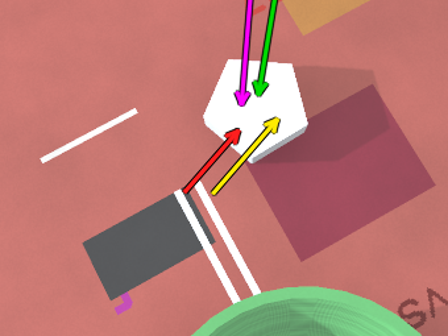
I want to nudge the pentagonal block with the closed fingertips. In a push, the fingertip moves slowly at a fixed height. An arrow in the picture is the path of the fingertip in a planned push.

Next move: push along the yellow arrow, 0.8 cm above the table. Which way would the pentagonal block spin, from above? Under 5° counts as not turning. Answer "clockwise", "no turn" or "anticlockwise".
anticlockwise
